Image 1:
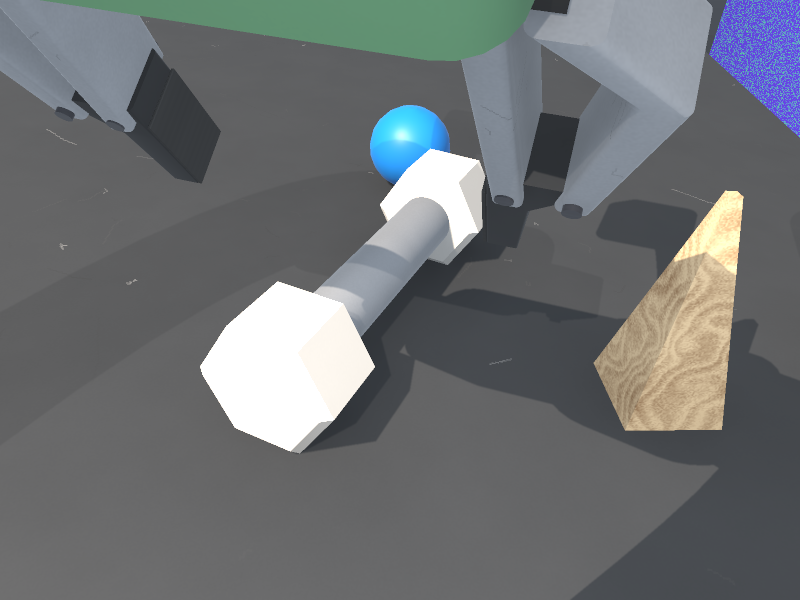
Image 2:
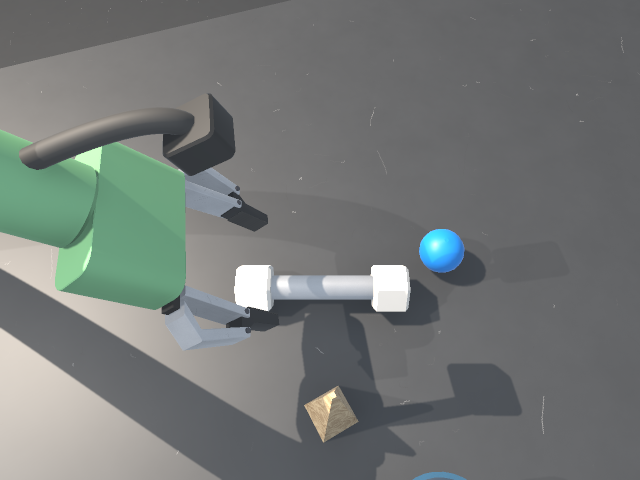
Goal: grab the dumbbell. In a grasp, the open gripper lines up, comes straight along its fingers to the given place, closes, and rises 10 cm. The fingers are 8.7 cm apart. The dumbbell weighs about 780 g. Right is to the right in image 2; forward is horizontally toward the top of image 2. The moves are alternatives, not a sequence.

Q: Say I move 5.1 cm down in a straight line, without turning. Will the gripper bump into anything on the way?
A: No

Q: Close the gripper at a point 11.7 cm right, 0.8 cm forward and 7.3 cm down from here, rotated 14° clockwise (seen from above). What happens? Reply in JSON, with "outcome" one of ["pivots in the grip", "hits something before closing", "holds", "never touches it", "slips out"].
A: {"outcome": "pivots in the grip"}

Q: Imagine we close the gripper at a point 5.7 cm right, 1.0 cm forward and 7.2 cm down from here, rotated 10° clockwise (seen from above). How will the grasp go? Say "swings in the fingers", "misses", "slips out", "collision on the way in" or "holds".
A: holds

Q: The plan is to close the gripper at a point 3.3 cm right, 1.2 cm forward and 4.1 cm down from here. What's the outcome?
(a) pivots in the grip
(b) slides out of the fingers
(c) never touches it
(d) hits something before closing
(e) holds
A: c

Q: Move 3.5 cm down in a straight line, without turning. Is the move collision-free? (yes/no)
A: yes

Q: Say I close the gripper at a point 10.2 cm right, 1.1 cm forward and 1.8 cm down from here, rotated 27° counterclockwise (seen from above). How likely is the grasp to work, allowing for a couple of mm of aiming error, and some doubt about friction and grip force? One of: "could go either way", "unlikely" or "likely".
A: unlikely

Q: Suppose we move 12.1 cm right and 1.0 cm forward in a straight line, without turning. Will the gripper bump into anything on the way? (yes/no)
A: no

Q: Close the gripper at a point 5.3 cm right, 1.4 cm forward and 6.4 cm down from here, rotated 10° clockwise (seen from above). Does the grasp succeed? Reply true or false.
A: true

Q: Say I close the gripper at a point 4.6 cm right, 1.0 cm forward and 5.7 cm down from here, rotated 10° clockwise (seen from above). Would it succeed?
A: Yes

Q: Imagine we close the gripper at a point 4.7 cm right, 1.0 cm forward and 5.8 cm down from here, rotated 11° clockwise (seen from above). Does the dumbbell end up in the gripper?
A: Yes.

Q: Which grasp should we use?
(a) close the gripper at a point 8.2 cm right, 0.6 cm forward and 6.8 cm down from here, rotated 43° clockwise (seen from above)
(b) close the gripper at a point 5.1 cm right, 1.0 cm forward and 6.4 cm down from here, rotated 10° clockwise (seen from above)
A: (b)

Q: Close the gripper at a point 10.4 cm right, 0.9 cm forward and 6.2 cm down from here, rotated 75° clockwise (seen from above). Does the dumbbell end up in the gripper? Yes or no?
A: No

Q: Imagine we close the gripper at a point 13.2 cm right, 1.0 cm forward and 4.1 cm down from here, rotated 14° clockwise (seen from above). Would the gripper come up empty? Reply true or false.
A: true

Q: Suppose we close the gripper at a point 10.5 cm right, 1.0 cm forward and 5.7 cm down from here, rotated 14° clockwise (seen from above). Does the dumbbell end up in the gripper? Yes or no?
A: No

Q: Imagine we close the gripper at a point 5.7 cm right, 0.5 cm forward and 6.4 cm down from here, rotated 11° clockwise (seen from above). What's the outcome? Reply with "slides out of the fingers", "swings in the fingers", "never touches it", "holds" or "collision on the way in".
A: holds
